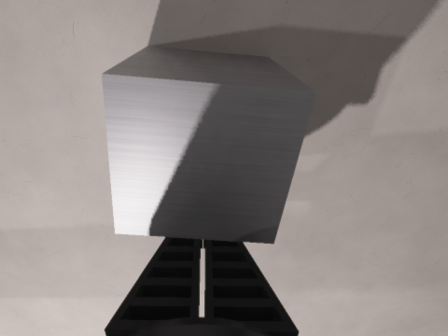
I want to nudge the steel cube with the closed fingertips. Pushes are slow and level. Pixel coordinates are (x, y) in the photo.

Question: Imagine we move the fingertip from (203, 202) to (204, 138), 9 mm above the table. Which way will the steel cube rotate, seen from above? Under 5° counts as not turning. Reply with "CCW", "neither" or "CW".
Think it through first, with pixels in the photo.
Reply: In the photo, it goes mostly up.
The center of mass is at (202, 132). Projected to the push's height, it's at (203, 113).
The push's line passes through the center of mass.
Pushing up, through the center of mass, slides it with almost no turn.
Answer: neither
